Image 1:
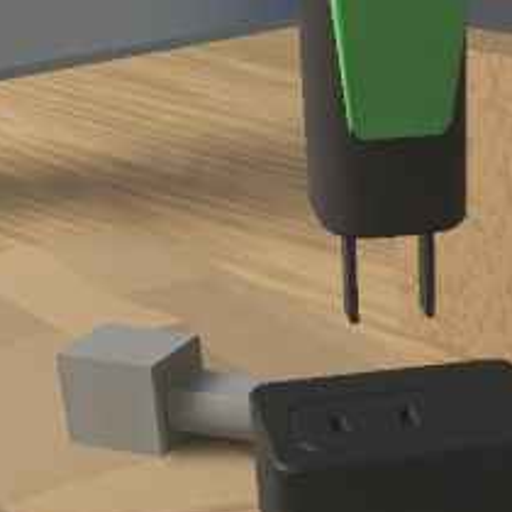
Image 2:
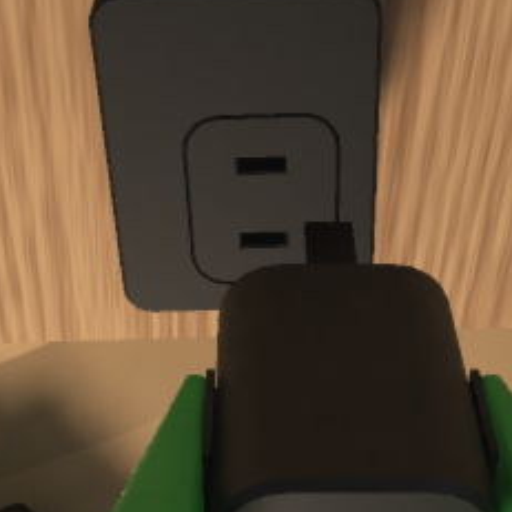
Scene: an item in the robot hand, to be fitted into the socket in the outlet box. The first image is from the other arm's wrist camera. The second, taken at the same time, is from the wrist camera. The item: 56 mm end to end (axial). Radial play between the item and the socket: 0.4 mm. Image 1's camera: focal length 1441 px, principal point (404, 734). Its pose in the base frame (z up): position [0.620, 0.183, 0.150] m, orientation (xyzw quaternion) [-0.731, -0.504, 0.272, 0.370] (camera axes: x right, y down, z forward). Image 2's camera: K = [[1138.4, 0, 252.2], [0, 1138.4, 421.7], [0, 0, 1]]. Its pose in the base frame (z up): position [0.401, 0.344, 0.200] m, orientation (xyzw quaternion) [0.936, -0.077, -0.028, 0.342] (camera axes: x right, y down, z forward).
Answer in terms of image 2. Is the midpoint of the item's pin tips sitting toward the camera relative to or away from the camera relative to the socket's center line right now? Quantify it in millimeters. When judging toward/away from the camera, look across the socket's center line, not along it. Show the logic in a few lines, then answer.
Image 2: tip at (325, 266), socket at (263, 203)
Image 1: tip at (389, 315), socket at (372, 419)
Let g be the gap along the axis, d the offset away from image 2's camera, and s the offset to the right in image 2
s ≈ 8.5 mm
In image 2 it looks 8.6 mm out along the axis: 0.49 g + 0.87 d - 0.04 s = 8.6
In image 1 it looks 16.5 mm out along the axis: 0.92 g - 0.09 d - 0.38 s = 16.5
Solving: g = 21.3 mm, d = -1.7 mm
Answer: 1.7 mm toward
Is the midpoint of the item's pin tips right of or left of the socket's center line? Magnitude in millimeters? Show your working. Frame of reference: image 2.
Tip at (325, 266), socket at (263, 203)
Gap along the axis ≈ 21.3 mm
Pushed straight in, it lands at (318, 189)
Its miss has a component of 56.3 px right
Scale that way ≈ 6.63 px/mm
Offset = 56.3 / 6.63 = 8.5 mm
Answer: 8.5 mm right
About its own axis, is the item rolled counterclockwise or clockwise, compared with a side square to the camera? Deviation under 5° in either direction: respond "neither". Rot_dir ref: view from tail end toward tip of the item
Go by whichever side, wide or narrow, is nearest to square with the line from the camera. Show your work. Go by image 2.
Across its tip, its midline runs from (302, 266) to (348, 266)
Square to the camera, that would run from (302, 268) to (348, 263)
So it's rolled about 7° clockwise
Answer: Clockwise
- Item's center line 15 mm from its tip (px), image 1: (386, 222)
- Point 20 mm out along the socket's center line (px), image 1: (368, 308)
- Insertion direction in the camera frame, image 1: [0.02, 0.82, 0.58]
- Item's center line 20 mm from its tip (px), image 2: (333, 354)
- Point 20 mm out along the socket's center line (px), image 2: (264, 275)
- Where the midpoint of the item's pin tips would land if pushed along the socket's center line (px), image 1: (393, 436)
